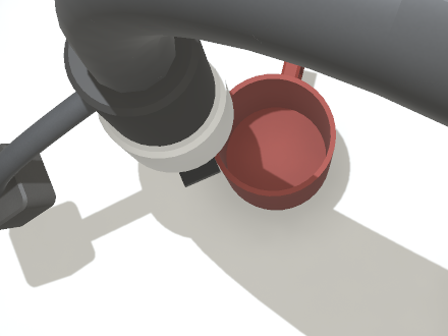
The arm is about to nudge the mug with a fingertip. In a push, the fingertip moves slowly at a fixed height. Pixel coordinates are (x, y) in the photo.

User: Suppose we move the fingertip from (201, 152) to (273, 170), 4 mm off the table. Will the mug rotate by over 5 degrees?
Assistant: Yes.
